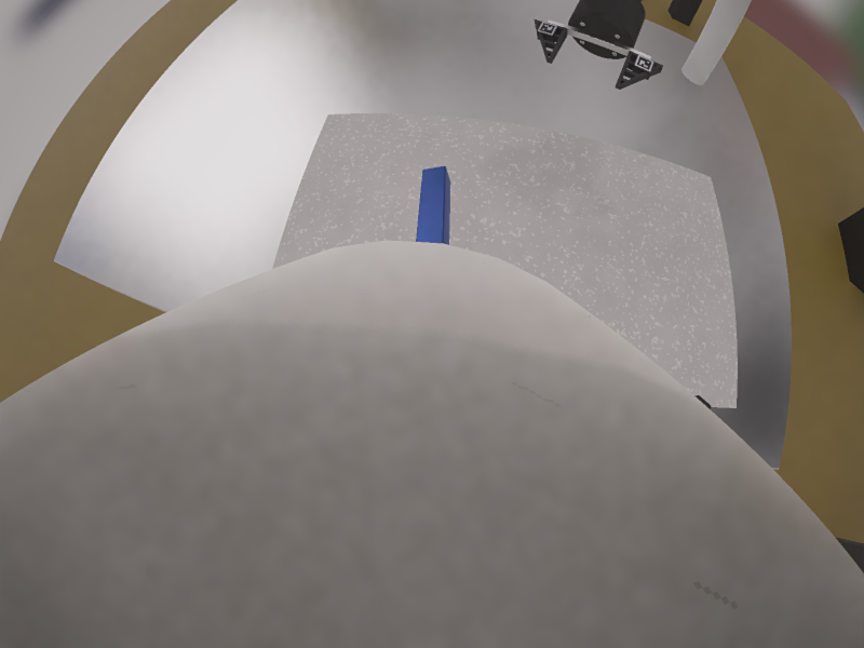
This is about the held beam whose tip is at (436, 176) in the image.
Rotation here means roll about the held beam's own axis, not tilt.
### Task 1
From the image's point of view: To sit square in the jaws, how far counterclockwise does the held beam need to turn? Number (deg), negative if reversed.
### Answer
-12
